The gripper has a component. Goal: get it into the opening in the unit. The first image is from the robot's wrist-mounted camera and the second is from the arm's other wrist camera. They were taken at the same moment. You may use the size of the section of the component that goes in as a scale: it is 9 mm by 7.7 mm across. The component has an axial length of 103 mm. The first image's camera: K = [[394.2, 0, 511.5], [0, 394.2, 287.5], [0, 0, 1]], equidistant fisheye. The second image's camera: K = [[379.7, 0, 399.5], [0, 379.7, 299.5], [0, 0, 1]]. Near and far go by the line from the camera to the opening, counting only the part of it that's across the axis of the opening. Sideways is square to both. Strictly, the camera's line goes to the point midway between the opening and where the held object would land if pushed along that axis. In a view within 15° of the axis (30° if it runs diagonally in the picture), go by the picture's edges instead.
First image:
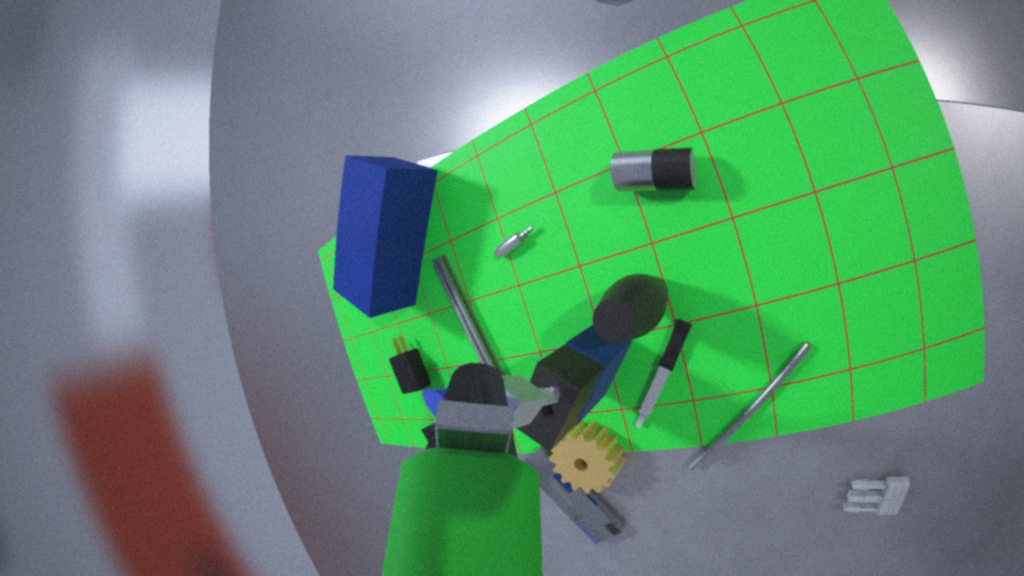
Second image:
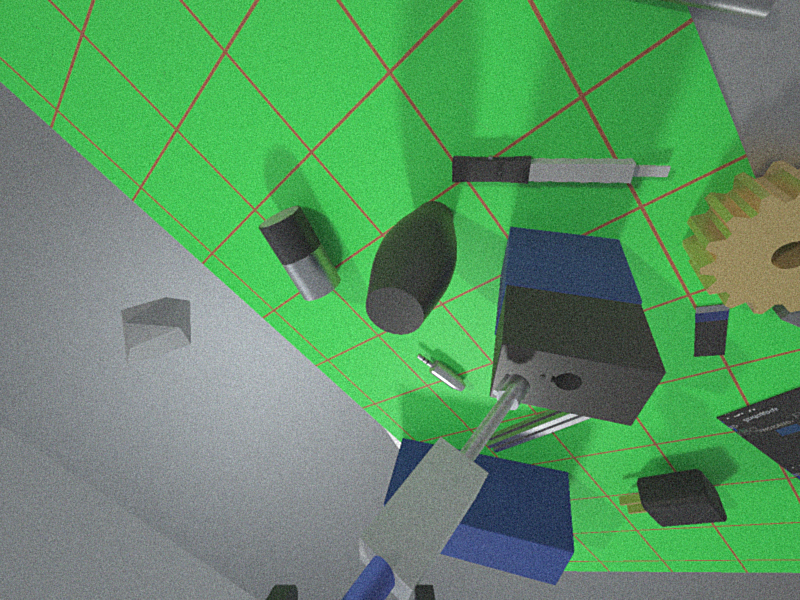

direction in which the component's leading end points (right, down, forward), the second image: [0.63, -0.48, 0.61]
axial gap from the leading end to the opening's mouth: 5 mm
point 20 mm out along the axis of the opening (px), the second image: (573, 432)
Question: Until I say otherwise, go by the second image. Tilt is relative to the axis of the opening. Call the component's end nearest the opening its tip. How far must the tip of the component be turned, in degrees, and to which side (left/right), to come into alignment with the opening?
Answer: 23.5 degrees, left
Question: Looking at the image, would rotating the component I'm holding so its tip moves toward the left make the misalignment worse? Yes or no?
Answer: No
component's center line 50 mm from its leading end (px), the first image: (515, 401)
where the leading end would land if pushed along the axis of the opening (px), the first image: (557, 390)
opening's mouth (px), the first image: (547, 410)
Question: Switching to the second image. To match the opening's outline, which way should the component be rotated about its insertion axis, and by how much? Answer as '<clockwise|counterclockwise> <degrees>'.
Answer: counterclockwise 5.4
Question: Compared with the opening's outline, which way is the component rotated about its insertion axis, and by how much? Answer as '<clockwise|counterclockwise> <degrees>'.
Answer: clockwise 5.4
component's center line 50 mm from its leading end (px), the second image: (434, 501)
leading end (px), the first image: (552, 394)
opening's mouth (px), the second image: (568, 381)
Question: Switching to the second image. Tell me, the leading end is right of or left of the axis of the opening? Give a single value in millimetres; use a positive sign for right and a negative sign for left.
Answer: -16
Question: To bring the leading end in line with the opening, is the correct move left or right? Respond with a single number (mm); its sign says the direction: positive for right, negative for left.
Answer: +16
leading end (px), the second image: (519, 383)
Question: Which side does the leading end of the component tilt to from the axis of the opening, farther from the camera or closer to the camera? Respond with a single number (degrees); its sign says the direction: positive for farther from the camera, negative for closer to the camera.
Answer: +6.3
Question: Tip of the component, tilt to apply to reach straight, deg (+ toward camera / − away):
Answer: 6.3°
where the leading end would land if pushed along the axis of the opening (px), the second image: (519, 371)
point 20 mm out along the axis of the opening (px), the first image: (527, 426)
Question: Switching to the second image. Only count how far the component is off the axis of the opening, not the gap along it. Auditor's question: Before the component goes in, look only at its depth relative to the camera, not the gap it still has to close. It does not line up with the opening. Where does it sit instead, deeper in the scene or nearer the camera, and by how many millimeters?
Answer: Nearer the camera, 5 mm
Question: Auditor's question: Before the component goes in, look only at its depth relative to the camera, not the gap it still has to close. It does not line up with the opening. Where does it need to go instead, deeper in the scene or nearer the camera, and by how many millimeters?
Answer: Deeper in the scene, 5 mm
